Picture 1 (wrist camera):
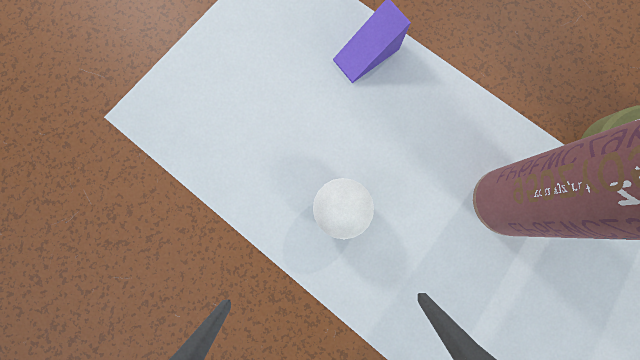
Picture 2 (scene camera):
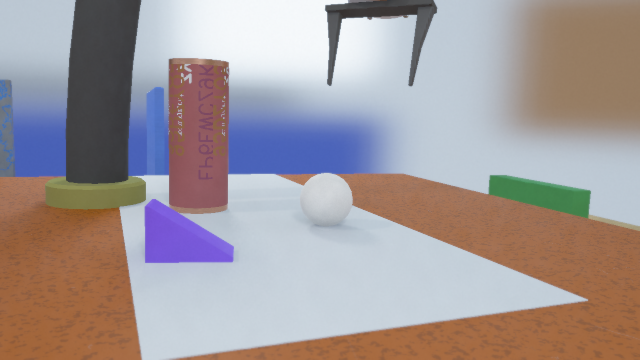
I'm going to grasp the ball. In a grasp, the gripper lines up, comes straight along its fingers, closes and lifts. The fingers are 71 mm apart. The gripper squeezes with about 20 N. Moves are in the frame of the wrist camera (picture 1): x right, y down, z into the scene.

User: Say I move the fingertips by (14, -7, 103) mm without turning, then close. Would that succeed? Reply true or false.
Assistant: false
